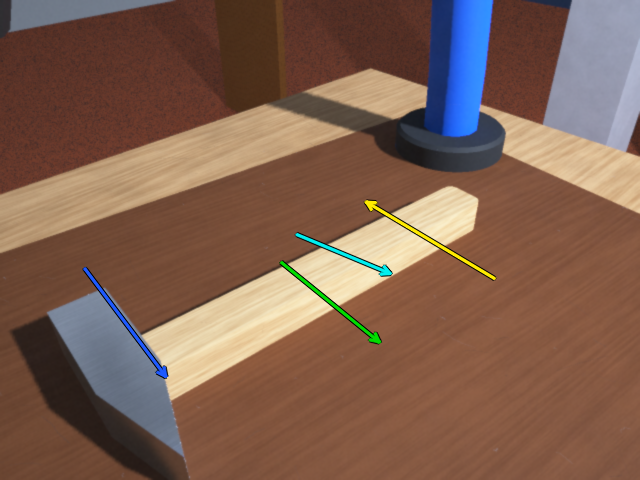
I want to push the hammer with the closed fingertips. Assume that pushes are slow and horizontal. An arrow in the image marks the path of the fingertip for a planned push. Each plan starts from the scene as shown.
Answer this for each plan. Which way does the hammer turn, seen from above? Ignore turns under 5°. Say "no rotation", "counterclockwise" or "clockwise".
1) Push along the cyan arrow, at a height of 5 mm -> clockwise
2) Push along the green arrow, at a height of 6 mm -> clockwise
